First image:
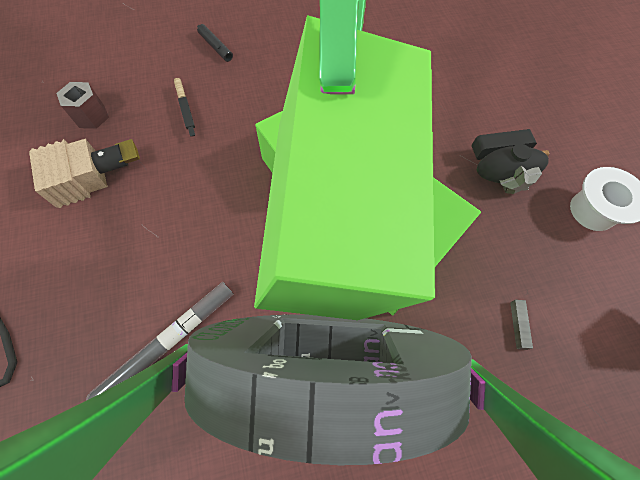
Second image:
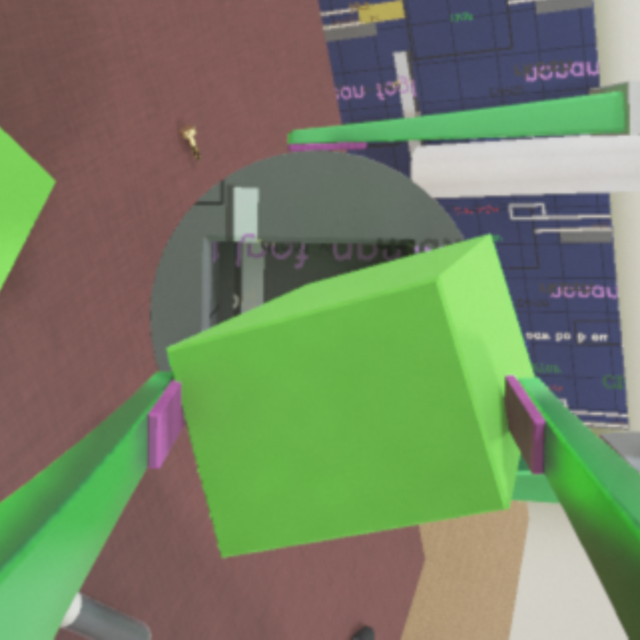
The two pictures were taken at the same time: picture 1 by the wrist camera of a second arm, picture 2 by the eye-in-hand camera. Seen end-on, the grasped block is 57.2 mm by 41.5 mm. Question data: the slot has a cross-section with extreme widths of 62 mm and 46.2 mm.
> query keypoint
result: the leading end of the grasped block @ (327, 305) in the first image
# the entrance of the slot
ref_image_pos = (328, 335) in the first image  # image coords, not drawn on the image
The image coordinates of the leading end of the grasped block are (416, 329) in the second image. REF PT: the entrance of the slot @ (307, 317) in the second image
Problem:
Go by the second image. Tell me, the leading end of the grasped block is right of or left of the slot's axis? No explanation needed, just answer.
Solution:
Right
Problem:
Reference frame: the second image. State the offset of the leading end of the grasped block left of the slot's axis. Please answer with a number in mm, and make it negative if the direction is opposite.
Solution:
-32
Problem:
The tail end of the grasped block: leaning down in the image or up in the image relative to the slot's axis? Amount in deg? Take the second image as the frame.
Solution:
1° up
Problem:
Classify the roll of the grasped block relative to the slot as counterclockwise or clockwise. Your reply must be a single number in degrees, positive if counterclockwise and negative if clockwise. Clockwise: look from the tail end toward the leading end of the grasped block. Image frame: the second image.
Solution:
18
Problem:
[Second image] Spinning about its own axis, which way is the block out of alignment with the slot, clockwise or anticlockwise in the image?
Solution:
It's out anticlockwise.
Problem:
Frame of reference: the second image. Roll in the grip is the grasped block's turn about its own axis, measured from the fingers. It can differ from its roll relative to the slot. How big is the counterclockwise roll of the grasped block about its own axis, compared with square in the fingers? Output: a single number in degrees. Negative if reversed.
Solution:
18
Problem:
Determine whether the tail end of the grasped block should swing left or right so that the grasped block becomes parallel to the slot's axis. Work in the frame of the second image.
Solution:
Right
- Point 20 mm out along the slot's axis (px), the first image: (331, 285)
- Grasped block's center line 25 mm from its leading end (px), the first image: (333, 230)
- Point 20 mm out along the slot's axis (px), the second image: (303, 333)
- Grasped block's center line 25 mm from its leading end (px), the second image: (396, 350)
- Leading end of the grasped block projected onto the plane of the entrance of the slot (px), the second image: (411, 316)
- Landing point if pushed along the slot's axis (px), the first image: (325, 357)
